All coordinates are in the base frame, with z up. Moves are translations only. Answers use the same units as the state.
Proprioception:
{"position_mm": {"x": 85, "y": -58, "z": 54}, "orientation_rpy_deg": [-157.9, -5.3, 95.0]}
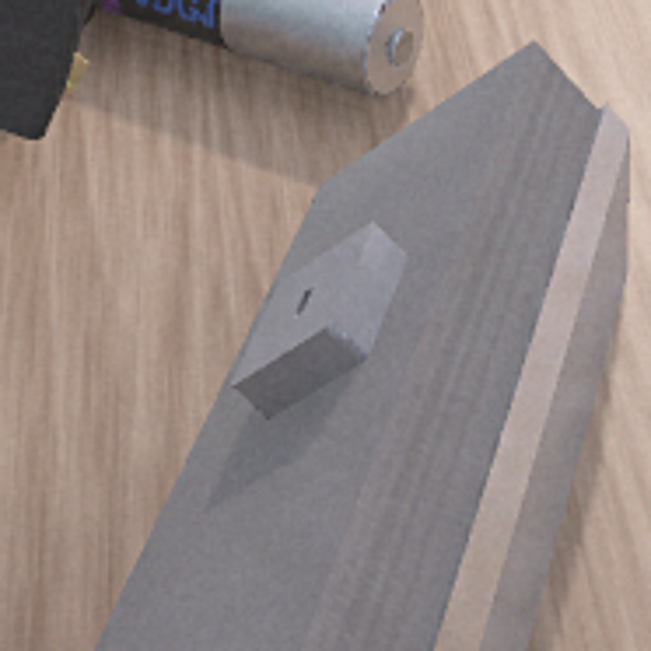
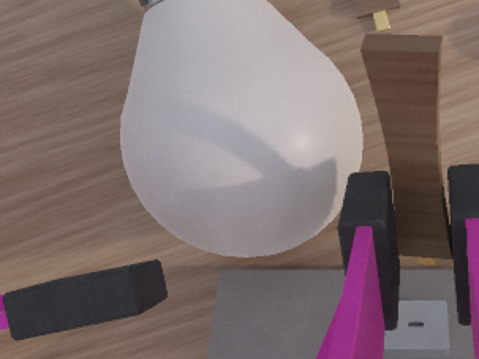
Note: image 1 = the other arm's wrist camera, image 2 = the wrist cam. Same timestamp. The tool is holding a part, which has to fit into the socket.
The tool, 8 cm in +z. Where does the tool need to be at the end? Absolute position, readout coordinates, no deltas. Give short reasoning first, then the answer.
Now at {"x": 85, "y": -58, "z": 54}
Move by {"x": 0, "y": 0, "z": 80}
x: 85 + 0 = 85
y: -58 + 0 = -58
z: 54 + 80 = 134
Answer: {"x": 85, "y": -58, "z": 134}
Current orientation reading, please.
[-157.9, -5.3, 95.0]
